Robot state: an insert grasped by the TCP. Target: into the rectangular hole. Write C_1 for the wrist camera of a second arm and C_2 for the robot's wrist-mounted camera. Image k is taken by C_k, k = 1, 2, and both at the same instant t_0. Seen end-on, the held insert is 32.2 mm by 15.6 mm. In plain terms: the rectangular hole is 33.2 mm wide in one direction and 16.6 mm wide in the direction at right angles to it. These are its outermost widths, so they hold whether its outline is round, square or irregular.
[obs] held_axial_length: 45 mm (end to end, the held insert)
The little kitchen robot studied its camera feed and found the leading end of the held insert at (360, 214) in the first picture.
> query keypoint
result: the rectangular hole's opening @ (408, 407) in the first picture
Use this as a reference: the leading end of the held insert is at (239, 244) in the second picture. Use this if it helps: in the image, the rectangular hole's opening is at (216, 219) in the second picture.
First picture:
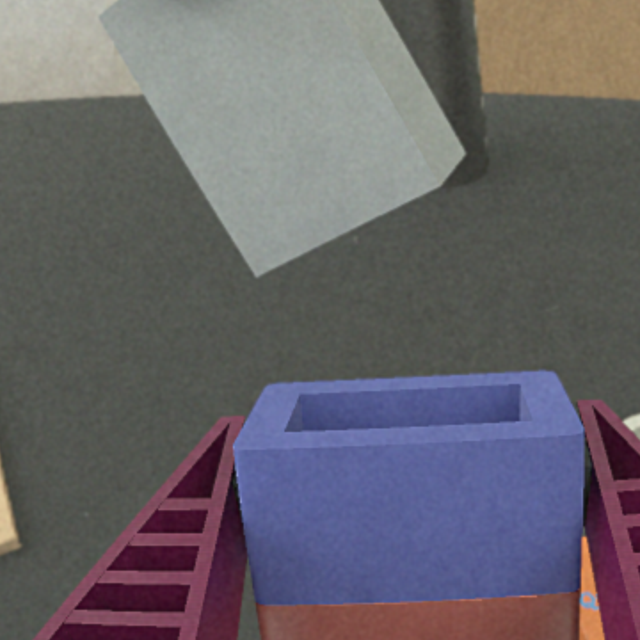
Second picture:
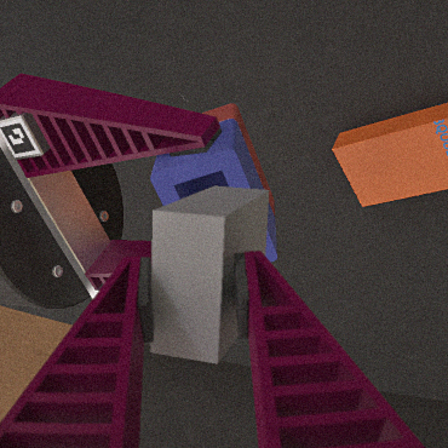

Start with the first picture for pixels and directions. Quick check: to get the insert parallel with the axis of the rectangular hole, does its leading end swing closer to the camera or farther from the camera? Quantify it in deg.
Closer, 4.1°
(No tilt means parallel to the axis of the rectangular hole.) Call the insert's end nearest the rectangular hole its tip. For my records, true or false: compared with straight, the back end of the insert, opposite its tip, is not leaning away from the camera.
True
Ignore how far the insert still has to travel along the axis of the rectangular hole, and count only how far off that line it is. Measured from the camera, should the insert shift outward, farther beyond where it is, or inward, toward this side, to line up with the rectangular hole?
Inward
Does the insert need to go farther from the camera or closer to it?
Closer to the camera, by 10.7 mm.
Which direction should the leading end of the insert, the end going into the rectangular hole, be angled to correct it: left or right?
left
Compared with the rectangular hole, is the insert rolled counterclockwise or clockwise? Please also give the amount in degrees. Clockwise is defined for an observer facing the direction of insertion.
Clockwise, 19.1°
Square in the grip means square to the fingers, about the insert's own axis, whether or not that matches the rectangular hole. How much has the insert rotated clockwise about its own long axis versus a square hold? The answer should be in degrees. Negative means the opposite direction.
5.2
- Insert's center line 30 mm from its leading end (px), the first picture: (255, 38)
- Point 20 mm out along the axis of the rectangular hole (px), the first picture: (401, 266)
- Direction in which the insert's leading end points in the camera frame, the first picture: [0.49, 0.82, 0.30]
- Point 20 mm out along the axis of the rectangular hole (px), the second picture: (213, 256)
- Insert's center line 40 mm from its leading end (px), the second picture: (193, 282)
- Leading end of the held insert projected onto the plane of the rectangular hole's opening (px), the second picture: (240, 195)
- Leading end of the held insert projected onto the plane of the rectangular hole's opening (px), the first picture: (371, 386)
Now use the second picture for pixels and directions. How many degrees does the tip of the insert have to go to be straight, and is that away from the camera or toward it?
23.0°, toward the camera
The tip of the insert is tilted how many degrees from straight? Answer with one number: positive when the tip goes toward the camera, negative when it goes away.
-23.0°
